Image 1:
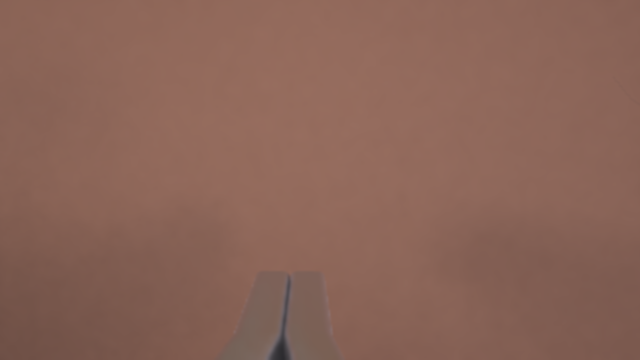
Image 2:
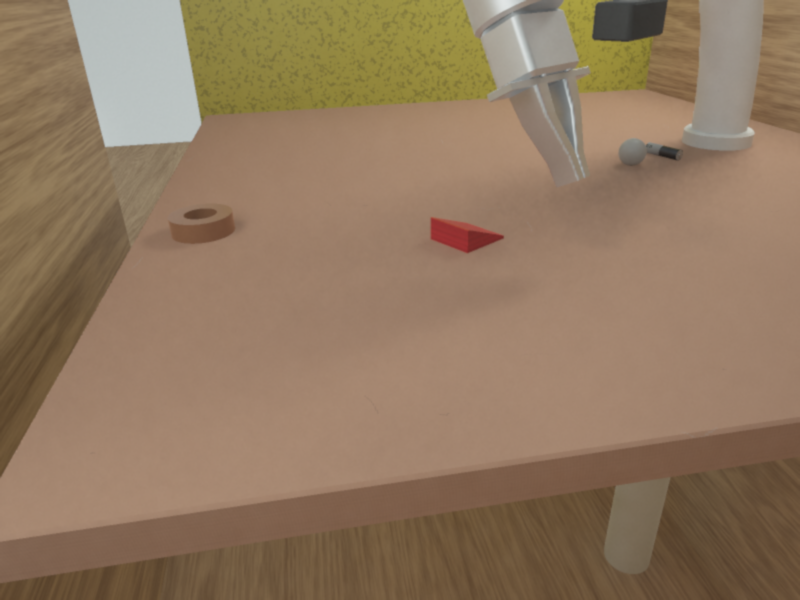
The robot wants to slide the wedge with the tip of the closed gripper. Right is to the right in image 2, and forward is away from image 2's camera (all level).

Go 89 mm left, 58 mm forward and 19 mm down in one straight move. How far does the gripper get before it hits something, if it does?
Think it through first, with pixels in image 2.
Path of the gripper's tip: [573, 181] to [457, 185]
Height above the table: 67 mm to 48 mm
Nothing is in the way.
Answer: All the way
